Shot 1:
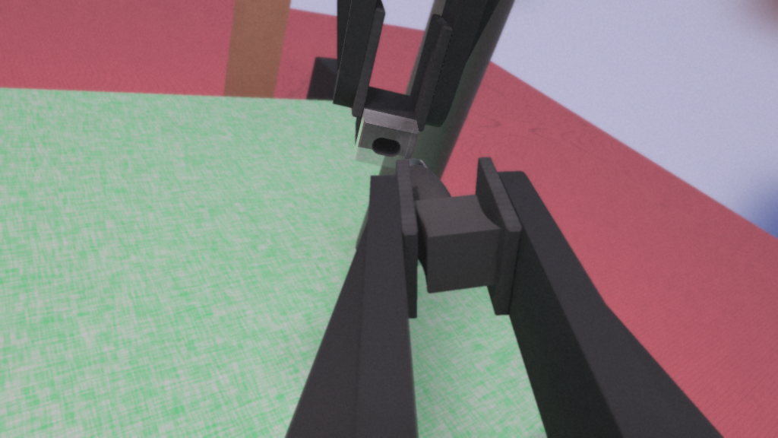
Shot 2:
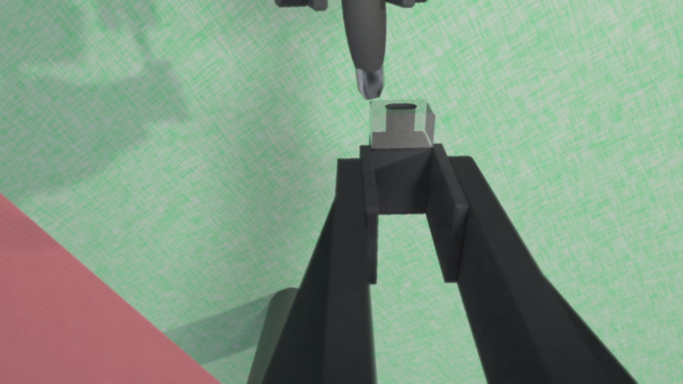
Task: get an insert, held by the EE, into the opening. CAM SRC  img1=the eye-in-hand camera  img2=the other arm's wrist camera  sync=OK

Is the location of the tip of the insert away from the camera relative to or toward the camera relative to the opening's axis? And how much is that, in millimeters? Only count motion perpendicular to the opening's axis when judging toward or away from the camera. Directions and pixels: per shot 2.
1.4 mm away
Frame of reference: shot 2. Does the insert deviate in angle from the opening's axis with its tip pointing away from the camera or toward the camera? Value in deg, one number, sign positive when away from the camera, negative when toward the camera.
+8
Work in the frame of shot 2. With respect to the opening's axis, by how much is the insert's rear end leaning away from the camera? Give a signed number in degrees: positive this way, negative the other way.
-8
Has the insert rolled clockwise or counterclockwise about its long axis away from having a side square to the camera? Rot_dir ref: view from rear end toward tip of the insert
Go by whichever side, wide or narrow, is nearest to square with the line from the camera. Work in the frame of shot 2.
Counterclockwise
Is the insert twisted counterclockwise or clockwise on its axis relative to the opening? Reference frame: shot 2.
Counterclockwise
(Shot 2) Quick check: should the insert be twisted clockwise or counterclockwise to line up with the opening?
clockwise
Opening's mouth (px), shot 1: [386, 147]
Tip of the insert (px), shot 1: [409, 163]
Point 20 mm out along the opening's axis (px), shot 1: [390, 193]
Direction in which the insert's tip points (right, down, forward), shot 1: [-0.18, -0.48, 0.86]
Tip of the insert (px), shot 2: [372, 97]
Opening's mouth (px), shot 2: [400, 106]
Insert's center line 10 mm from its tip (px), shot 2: [367, 49]
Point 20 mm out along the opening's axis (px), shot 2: [405, 2]
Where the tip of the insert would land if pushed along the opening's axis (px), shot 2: [372, 104]
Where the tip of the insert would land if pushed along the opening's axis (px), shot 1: [409, 159]
